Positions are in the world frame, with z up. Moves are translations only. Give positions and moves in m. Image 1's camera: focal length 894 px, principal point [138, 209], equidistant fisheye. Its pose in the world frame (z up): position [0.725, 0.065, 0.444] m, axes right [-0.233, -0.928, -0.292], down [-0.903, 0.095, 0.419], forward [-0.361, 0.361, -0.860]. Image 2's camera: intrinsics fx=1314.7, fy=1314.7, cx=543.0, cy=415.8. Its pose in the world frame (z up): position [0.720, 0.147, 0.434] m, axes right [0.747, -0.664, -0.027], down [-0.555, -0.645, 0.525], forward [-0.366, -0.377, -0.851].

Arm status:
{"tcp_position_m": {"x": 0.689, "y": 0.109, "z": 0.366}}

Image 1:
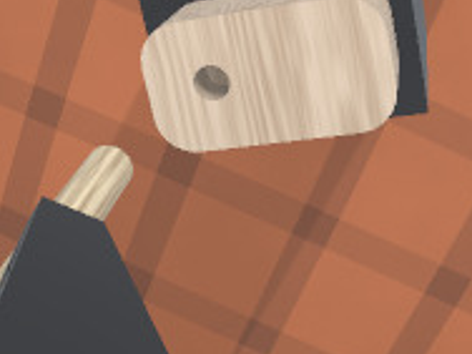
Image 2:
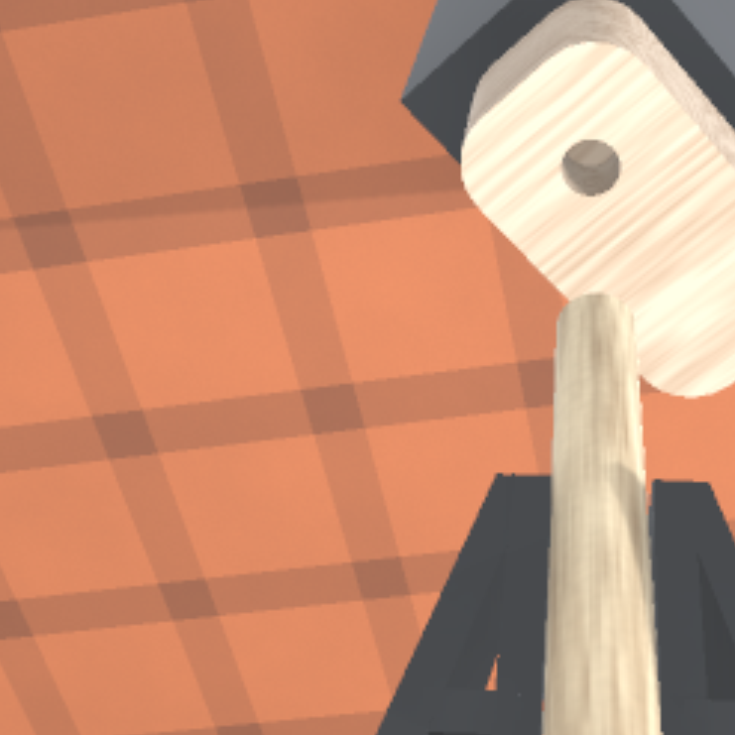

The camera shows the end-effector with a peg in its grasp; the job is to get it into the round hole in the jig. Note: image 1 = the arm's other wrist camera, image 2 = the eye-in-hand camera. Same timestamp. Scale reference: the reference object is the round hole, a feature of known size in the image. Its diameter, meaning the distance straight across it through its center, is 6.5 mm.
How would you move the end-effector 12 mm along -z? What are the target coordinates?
{"x": 0.689, "y": 0.109, "z": 0.354}
